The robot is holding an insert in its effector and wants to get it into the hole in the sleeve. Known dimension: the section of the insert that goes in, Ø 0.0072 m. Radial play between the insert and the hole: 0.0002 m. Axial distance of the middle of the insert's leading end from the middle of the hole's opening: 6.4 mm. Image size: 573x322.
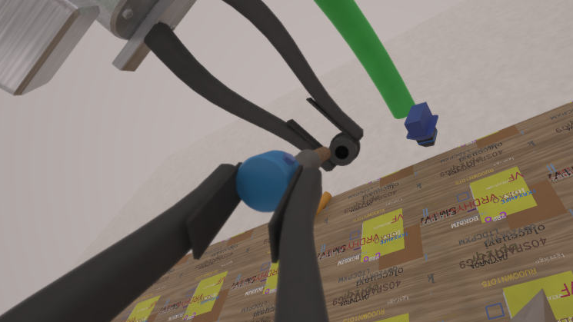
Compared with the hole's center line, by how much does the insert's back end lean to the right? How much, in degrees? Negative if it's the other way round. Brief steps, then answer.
Leading end at (324, 153)
50 mm back along its center line: (288, 171)
If it were straight, that would be at (306, 172)
The difference has a component of 18.3 px to the left
At about 2.6 px/mm, that's 18.3 / 2.6 = 7.0 mm
Its back end leans asin(7.0 / 50) = 8° that way, so its leading end points to the right
Answer: -8

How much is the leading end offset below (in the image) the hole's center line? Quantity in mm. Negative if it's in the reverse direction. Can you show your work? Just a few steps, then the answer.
Leading end at (324, 153), hole at (341, 152)
Gap along the axis ≈ 6.4 mm
Pushed straight in, it lands at (326, 151)
Its miss has a component of 0.9 px toward the top of the picture
Scale that way ≈ 1.84 px/mm
Offset = 0.9 / 1.84 = 0.5 mm
Answer: -0.5

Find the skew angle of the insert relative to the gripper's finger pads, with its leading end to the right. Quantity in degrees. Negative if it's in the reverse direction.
8
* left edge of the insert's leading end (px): (317, 153)
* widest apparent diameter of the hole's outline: 14 px
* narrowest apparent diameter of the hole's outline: 14 px
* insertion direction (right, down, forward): [0.02, -0.18, 0.98]
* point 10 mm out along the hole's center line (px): (340, 155)
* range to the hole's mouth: 19.2 cm
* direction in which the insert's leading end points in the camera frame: [0.16, -0.17, 0.97]
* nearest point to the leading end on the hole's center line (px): (340, 154)
